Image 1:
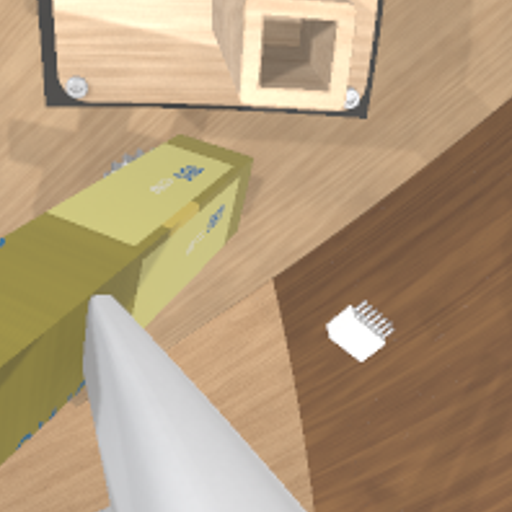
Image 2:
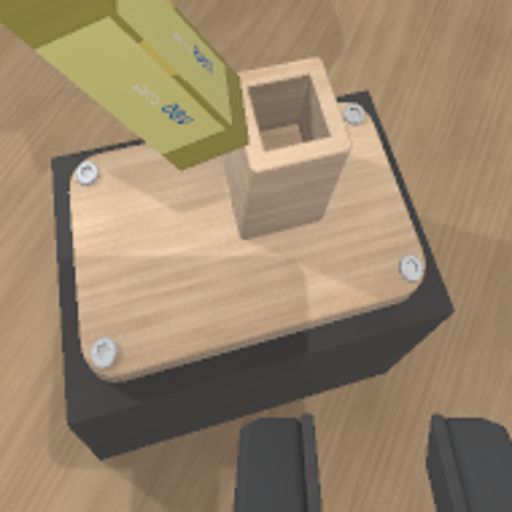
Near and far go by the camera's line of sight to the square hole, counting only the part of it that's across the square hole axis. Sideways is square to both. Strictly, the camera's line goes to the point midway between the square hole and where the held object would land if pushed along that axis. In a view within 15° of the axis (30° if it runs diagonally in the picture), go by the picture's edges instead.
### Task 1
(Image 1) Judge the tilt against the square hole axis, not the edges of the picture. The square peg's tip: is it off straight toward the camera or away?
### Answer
Away, by 23°.

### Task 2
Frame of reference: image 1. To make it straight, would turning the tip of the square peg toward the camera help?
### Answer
Yes

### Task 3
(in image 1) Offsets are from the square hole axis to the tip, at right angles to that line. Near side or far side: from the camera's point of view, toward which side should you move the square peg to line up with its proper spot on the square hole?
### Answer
Near side

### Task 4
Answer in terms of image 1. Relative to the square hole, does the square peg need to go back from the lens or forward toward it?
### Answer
Forward toward the lens, 1.9 mm.

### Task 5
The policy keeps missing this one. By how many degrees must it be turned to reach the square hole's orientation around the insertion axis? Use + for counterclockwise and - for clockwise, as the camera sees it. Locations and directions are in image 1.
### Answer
5°

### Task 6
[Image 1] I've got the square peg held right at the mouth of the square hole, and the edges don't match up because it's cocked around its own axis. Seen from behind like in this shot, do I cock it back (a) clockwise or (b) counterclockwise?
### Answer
b

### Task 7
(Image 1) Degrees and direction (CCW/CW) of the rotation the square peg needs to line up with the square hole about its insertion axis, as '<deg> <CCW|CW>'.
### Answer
5 CCW

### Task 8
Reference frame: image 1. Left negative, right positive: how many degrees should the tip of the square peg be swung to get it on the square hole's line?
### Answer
-20°

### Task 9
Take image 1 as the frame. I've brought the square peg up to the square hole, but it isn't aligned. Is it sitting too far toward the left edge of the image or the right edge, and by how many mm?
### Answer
The left edge, 25.9 mm

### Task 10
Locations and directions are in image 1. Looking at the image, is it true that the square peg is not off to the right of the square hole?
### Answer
Yes
